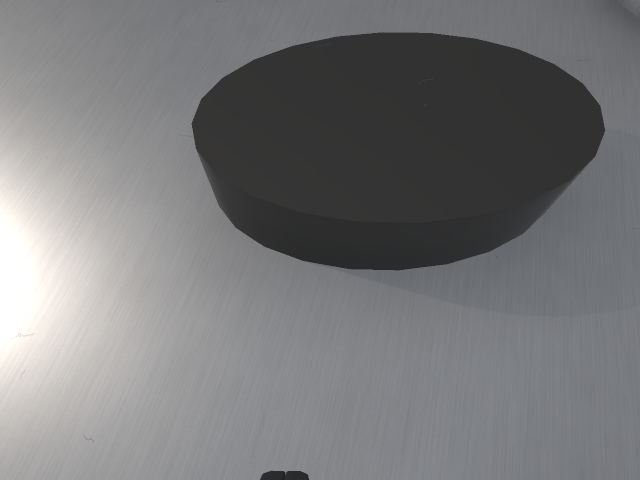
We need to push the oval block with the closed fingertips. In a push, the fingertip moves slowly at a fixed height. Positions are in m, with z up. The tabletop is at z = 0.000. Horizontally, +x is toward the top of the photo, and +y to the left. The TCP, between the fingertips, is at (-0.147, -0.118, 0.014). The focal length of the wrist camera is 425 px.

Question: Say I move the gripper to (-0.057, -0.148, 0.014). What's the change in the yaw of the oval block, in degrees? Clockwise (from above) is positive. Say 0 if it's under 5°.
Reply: 0

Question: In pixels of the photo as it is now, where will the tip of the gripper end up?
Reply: (372, 201)

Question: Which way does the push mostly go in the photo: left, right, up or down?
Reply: up
